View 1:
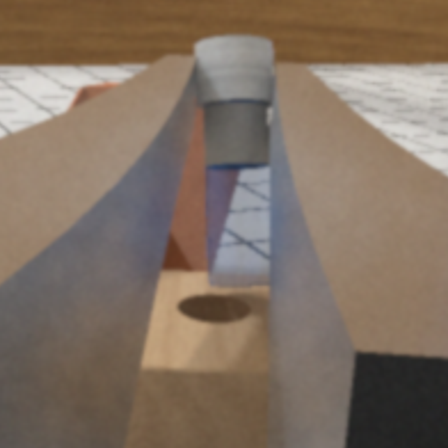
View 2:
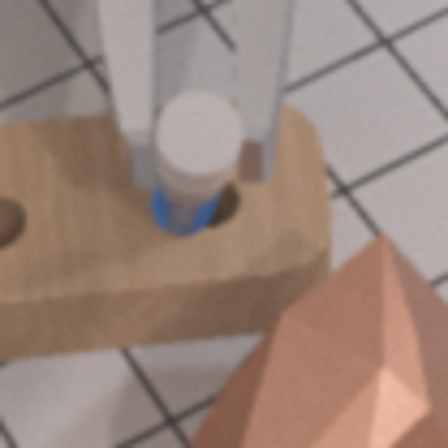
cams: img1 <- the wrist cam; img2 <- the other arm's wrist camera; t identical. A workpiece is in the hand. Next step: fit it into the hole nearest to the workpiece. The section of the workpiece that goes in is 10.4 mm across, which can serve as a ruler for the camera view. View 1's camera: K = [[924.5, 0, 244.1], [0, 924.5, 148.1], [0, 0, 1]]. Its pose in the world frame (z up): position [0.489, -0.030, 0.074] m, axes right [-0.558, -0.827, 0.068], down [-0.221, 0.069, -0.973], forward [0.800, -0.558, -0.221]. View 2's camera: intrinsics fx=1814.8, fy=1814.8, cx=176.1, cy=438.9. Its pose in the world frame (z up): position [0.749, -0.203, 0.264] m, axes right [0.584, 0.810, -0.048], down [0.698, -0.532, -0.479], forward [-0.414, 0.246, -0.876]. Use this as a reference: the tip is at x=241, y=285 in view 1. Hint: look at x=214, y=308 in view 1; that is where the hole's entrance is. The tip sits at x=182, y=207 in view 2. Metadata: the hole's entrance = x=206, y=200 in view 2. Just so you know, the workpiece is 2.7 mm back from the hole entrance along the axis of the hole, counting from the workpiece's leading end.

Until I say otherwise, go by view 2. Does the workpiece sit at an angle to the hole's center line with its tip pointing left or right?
Left
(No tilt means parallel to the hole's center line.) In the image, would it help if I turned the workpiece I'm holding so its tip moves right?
Yes
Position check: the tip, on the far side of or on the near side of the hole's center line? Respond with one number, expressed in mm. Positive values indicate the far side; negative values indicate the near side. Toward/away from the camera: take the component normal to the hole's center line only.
-3.0
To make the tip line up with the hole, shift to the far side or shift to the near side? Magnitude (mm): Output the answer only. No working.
3.0 mm to the far side
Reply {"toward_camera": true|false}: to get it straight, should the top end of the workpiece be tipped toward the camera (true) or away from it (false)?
{"toward_camera": false}
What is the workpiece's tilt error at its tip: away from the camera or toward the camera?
The tip is off by 20.2° away from the camera.
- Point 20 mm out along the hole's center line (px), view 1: x=222, y=182
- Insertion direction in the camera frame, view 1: [-0.07, 0.97, 0.22]
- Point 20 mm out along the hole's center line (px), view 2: x=202, y=124
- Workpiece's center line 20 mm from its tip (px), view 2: x=190, y=171
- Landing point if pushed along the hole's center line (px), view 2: x=183, y=217
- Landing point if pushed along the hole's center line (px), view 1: x=240, y=302
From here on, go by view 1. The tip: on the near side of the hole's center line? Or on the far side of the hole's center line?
Far side
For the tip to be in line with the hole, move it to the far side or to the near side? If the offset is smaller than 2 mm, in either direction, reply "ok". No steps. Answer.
Near side
